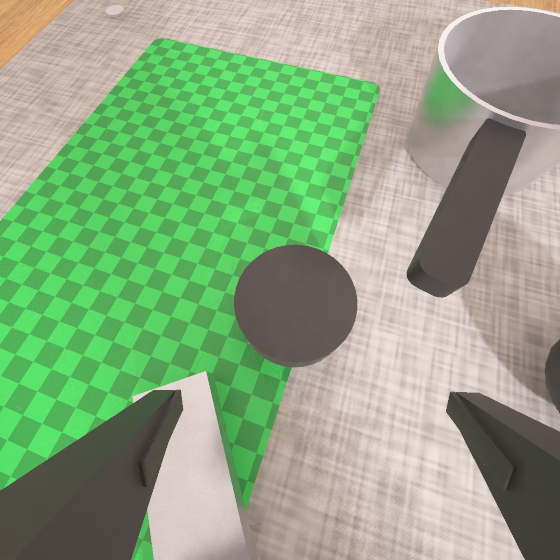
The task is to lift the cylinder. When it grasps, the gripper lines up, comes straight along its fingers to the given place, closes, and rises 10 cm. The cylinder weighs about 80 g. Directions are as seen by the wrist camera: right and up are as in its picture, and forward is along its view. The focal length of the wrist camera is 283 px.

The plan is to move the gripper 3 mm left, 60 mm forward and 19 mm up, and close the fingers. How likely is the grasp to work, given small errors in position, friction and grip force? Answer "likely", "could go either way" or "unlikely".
could go either way

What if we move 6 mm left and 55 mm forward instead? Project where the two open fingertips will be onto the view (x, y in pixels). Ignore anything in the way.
[208, 353] and [371, 354]

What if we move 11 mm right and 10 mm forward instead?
[224, 386] and [461, 388]

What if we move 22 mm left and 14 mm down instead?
[112, 443] and [376, 445]

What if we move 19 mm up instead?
[183, 337] and [448, 339]

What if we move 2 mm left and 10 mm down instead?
[176, 430] and [441, 433]

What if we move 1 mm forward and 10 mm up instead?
[184, 365] and [447, 367]

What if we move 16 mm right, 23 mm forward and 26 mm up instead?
[242, 309] and [453, 310]
